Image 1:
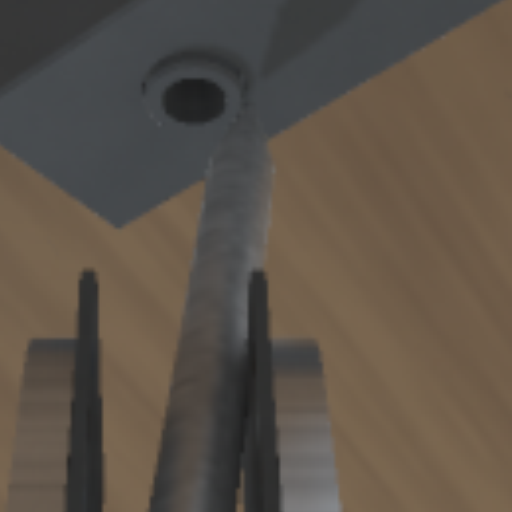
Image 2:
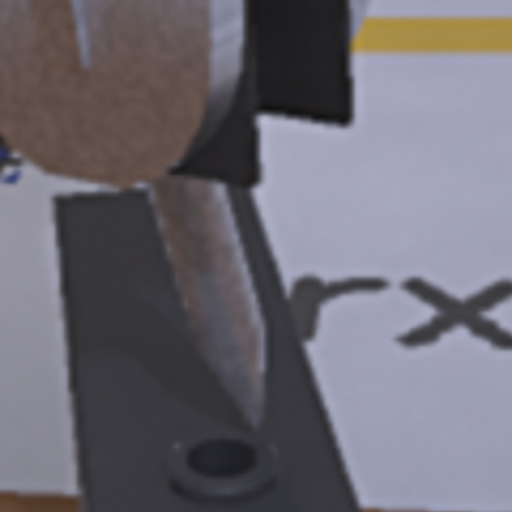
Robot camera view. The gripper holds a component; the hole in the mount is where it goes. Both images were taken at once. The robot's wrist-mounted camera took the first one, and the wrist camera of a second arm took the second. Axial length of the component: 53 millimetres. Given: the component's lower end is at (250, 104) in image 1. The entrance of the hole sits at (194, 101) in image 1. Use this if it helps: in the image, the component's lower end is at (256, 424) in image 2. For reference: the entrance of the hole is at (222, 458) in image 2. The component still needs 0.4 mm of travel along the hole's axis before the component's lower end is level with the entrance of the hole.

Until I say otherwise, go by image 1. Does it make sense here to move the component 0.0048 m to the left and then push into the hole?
No. Tilt the component's back end 7° to the right and 11° further from the camera, pivoting on its tip. Then make that move, and guide it straight in.
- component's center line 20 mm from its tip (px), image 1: (225, 280)
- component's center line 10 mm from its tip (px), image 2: (224, 317)
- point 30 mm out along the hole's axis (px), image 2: (210, 84)
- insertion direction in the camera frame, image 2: [0.07, 0.82, 0.57]
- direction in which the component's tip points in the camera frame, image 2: [0.29, 0.78, 0.55]
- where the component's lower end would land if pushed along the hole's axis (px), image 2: (256, 429)
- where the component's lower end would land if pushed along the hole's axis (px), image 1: (250, 100)
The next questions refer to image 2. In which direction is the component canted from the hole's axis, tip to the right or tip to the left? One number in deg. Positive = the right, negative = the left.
13
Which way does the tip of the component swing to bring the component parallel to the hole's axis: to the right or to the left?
left
